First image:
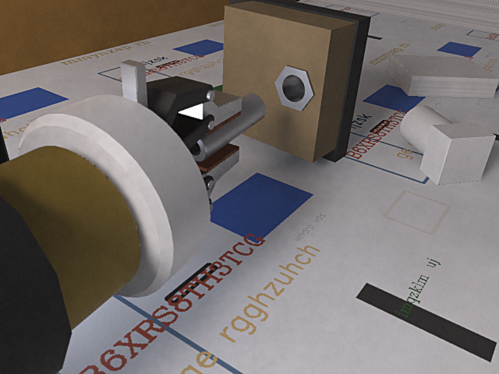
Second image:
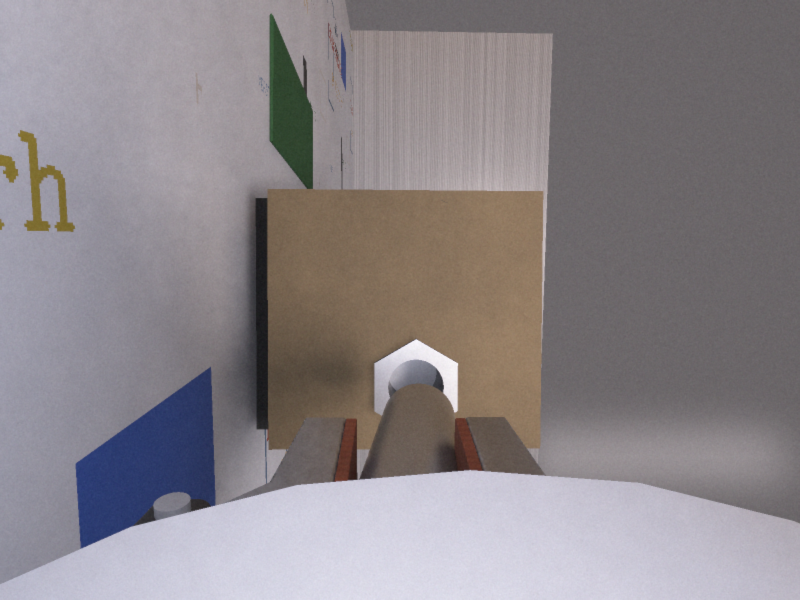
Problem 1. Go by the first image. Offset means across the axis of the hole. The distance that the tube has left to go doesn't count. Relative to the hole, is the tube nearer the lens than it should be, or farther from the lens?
Farther
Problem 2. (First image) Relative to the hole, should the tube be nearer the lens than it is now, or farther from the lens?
Nearer
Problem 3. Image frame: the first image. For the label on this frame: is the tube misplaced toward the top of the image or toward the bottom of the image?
Bottom
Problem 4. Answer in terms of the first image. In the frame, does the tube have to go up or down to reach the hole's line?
It has to go up in the frame.
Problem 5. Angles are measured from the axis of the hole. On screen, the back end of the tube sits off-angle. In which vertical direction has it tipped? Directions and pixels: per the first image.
Down
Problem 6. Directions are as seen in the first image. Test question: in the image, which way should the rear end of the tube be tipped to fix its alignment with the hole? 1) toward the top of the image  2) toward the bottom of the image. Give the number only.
1
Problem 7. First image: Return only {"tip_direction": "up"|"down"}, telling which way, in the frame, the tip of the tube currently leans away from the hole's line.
{"tip_direction": "up"}
